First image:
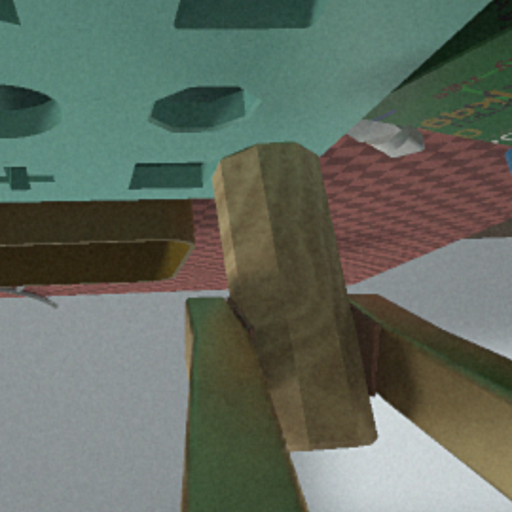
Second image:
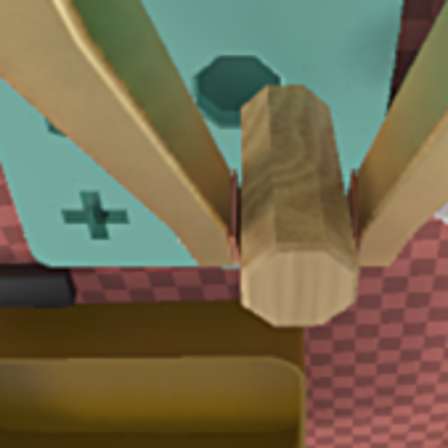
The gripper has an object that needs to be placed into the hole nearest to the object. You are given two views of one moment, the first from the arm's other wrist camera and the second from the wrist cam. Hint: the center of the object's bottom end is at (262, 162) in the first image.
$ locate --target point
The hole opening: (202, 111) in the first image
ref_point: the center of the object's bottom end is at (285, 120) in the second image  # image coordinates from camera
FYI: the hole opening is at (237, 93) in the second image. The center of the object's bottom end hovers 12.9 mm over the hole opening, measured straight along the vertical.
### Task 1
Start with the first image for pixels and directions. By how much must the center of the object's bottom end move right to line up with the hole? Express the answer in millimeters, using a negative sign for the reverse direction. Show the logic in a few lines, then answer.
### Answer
Tip at (262, 162), hole at (202, 111)
Gap along the axis ≈ 12.9 mm
Pushed straight in, it lands at (257, 109)
Its miss has a component of 54.8 px right
Scale that way ≈ 4.42 px/mm
Offset = 54.8 / 4.42 = 12.4 mm
Answer: -12.4

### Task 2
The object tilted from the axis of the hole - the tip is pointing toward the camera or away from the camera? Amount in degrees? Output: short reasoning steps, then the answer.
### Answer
If it were straight, the object would be seen about 71° from end-on
It's seen about 67° from end-on
Its tail end leans 71 - 67 = 4° toward the camera, so its tip points away from the camera
Answer: away, 4 degrees

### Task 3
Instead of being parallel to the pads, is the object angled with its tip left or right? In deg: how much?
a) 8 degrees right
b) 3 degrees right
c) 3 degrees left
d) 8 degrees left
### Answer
c
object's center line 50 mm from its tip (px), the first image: (303, 387)
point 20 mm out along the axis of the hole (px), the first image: (208, 193)
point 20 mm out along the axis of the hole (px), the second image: (233, 138)
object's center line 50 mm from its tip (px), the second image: (296, 249)
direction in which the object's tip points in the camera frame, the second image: [-0.05, -0.74, 0.67]
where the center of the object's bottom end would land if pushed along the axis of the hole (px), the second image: (285, 92)
